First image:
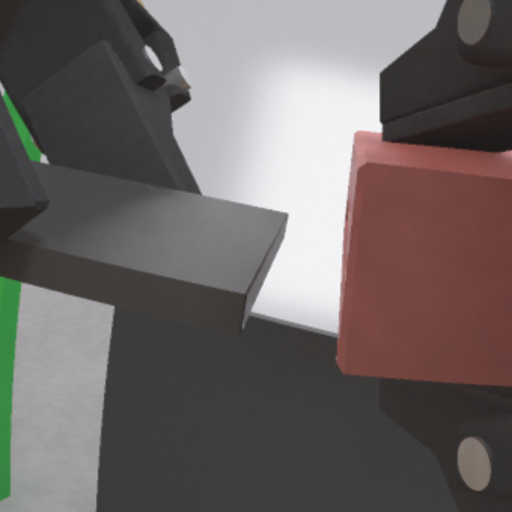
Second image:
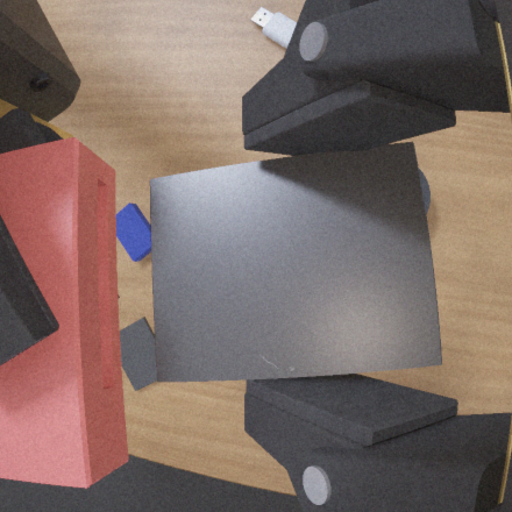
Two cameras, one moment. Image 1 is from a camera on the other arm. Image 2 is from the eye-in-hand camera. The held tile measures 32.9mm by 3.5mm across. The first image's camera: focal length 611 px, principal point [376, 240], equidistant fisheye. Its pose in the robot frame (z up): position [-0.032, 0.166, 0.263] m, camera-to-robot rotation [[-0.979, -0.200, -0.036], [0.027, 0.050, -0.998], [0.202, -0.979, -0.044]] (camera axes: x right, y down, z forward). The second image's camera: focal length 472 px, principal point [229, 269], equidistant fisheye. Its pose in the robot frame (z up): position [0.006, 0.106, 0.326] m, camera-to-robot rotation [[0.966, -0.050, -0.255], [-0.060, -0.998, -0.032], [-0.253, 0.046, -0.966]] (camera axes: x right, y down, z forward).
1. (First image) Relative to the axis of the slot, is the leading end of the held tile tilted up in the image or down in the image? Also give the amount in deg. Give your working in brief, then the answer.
Leading end at [270, 259]
20 mm back along its center line: [94, 221]
If it were straight, that would be at [93, 240]
The difference has a component of 18.3 px up in the image
At about 9.18 px/mm, that's 18.3 / 9.18 = 2.0 mm
Its back end leans asin(2.0 / 20) = 6° that way, so its leading end points down in the image
Answer: Down, 6°

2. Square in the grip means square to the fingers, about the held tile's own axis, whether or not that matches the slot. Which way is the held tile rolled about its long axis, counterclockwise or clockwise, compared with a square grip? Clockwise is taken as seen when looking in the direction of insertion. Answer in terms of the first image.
Clockwise

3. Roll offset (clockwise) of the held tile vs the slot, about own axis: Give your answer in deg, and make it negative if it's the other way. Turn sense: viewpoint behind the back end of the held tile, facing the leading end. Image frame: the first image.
1

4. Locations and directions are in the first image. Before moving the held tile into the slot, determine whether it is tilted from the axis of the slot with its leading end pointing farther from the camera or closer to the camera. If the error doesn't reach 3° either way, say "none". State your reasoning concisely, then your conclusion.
Leading end at [270, 259]
20 mm back along its center line: [94, 221]
If it were straight, that would be at [93, 240]
The difference has a component of 1.6 px closer to the camera
At about 3.42 px/mm, that's 1.6 / 3.42 = 0.5 mm
Its back end leans asin(0.5 / 20) = 1° that way, so its leading end points farther from the camera
Answer: none

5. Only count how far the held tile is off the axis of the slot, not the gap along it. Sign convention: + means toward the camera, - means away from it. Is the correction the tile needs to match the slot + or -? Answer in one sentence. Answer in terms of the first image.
The correction is +.

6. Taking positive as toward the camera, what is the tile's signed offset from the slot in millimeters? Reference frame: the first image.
-0.6 mm

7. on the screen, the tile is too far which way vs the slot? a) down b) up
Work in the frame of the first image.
a

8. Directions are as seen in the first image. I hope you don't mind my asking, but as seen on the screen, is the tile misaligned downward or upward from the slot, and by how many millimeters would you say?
Downward, 3.7 mm

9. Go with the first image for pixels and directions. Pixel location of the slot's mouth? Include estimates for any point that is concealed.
[346, 231]

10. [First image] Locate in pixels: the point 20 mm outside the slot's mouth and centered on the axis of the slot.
[159, 212]

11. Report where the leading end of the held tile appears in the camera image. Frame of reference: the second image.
[156, 279]

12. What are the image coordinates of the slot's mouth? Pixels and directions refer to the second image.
[103, 282]

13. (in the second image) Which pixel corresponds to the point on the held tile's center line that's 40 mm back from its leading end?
[412, 252]

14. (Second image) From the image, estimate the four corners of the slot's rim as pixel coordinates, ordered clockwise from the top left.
[97, 178], [107, 185], [114, 386], [103, 389]

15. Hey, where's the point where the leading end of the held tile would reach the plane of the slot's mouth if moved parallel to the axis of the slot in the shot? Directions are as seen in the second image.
[113, 282]

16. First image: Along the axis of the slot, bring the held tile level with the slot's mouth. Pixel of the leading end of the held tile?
[342, 267]

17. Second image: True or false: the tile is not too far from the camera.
False

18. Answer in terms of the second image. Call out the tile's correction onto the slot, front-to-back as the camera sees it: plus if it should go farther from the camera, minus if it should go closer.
-3.8 mm

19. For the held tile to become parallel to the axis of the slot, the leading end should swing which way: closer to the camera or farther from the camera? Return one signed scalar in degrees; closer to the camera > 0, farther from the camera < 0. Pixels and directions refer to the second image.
6
